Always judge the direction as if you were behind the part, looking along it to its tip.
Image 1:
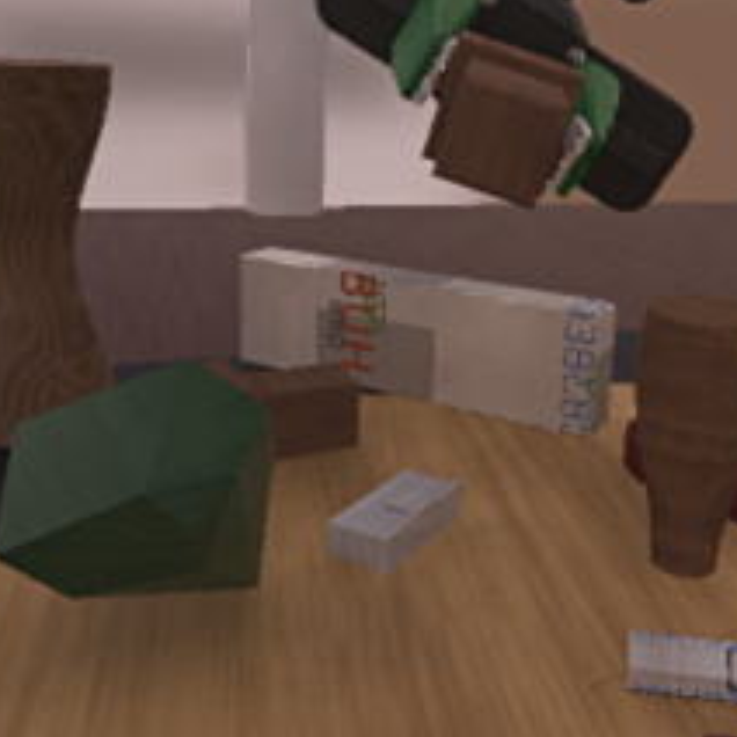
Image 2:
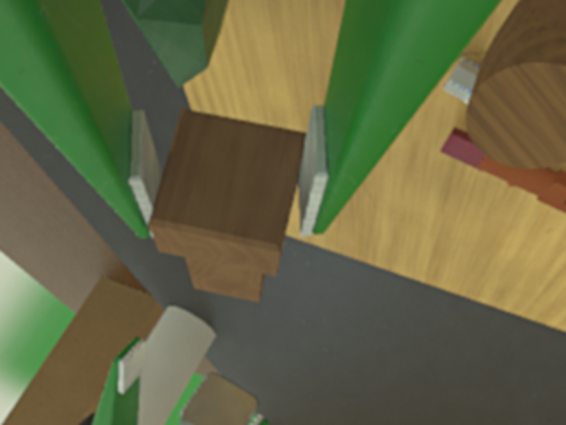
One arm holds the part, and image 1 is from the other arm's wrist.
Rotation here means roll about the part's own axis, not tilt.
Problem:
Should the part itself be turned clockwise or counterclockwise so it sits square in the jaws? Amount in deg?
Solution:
counterclockwise, 14°
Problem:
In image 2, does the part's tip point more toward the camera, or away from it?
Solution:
away
